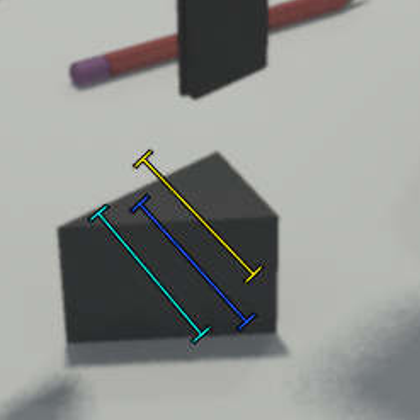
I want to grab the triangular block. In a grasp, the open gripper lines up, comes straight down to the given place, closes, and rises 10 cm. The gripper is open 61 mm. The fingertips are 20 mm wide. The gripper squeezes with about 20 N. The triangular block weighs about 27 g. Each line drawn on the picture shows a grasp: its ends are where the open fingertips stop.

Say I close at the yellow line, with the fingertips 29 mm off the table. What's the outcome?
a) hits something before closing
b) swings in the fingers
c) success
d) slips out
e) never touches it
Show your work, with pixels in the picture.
Open fingertips: (143, 159) and (253, 274)
Way in: clear.
The fingers overlap it by 5 mm from their tips.
Width at the pads: 31 mm
Once gripped, the pads press on it about 20° from head-on.
Weight: about 27 g
Center of mass: (186, 255), 3 mm horizontally from the middle of where it's gripped
The pads can hold that.
Answer: c
